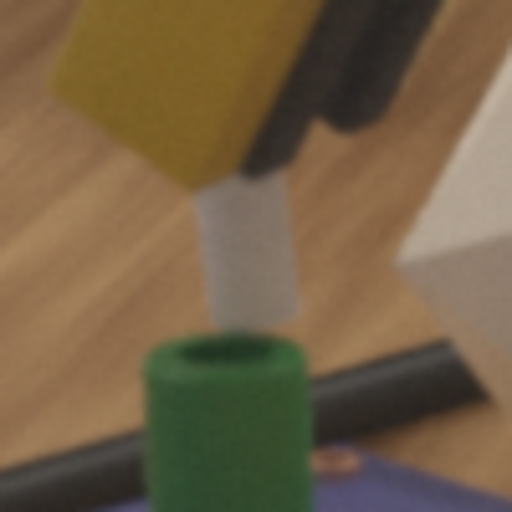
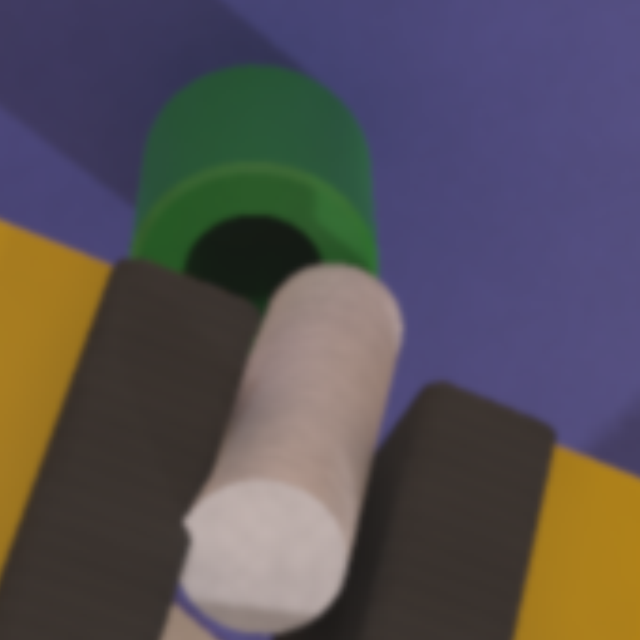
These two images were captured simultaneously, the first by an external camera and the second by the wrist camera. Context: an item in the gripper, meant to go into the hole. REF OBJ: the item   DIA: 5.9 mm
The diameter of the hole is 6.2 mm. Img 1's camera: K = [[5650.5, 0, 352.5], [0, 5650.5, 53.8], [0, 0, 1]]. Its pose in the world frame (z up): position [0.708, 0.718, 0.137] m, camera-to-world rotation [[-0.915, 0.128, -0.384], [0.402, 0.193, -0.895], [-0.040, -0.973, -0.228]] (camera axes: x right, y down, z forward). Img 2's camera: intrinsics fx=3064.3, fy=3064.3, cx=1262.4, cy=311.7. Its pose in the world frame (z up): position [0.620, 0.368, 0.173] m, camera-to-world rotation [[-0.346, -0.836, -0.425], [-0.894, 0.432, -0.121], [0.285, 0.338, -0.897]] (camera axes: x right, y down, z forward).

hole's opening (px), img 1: [224, 352]
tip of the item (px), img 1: [255, 314]
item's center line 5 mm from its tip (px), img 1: [246, 242]
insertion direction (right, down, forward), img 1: [0.04, 0.97, 0.23]
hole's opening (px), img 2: [254, 278]
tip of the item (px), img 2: [334, 327]
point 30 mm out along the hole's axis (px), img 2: [246, 549]
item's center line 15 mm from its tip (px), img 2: [301, 430]
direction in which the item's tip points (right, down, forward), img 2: [-0.20, -0.27, 0.94]
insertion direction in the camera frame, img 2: [-0.29, -0.34, 0.90]
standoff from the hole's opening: 0.0015 m
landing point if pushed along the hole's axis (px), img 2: [334, 316]
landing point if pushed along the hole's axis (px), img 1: [256, 337]
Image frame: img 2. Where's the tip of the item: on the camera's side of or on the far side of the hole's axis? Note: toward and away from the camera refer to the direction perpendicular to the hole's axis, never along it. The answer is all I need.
far side
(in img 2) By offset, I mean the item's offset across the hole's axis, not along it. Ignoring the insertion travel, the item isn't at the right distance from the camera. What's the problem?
It's too far from the camera.
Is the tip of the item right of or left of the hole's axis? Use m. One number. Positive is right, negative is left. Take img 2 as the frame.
+0.0034
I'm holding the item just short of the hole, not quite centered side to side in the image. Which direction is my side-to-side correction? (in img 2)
Leftward.
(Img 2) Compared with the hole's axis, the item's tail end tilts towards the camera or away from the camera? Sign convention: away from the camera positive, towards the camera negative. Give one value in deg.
-4
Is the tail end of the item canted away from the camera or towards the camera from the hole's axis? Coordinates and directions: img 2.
towards
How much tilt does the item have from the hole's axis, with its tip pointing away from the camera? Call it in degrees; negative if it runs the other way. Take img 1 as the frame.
+5
